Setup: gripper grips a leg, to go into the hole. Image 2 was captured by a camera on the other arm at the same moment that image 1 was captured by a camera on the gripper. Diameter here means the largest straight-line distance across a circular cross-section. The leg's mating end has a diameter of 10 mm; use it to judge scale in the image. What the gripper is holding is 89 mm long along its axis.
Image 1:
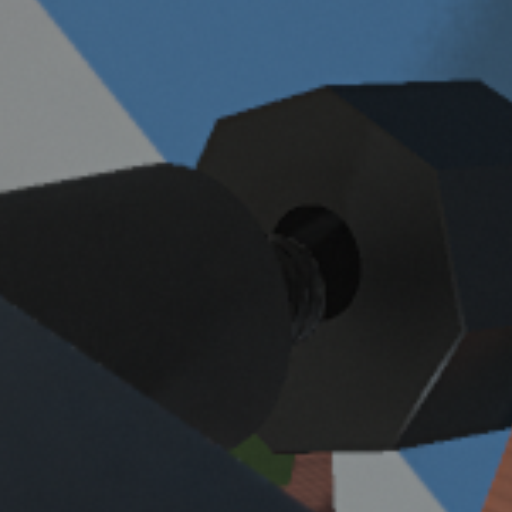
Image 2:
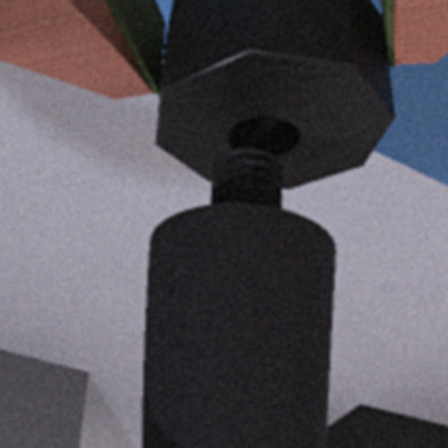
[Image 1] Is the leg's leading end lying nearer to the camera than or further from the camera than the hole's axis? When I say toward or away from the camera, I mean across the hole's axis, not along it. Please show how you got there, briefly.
Image 1: tip at [281, 289], hole at [312, 262]
Image 2: tip at [248, 166], hole at [263, 137]
Let g be the gap along the axis, d the offset away from image 1's camera, and s the offset downward in image 1
s ≈ 2.0 mm
In image 1 it looks 2.7 mm out along the axis: 0.68 g + 0.73 d - 0.01 s = 2.7
In image 2 it looks 3.9 mm out along the axis: 0.82 g - 0.28 d - 0.49 s = 3.9
Solving: g = 5.5 mm, d = -1.4 mm
So: nearer

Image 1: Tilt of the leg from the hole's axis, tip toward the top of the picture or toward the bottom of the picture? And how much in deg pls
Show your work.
Tip at [281, 289]
20 mm back along its center line: [106, 321]
If it were straight, that would be at [97, 310]
The difference has a component of 11.8 px toward the bottom of the picture
At about 12.58 px/mm, that's 11.8 / 12.58 = 0.9 mm
Its back end leans asin(0.9 / 20) = 3° that way, so its tip points toward the top of the picture
So: up, 3°

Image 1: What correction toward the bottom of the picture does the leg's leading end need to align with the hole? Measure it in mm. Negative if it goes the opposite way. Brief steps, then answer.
Tip at [281, 289], hole at [312, 262]
Gap along the axis ≈ 5.4 mm
Pushed straight in, it lands at [327, 283]
Its miss has a component of 22.3 px toward the bottom of the picture
Scale that way ≈ 11.4 px/mm
Offset = 22.3 / 11.4 = 2.0 mm
So: -2.0

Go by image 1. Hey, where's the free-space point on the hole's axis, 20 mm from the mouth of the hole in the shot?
[136, 282]

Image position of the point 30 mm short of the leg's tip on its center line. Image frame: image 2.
[236, 378]

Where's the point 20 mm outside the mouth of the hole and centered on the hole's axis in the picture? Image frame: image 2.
[265, 265]

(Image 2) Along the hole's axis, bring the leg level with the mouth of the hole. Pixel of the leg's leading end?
[248, 134]

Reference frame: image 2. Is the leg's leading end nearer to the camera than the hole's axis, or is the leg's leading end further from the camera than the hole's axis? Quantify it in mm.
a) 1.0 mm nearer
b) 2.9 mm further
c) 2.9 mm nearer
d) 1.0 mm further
a
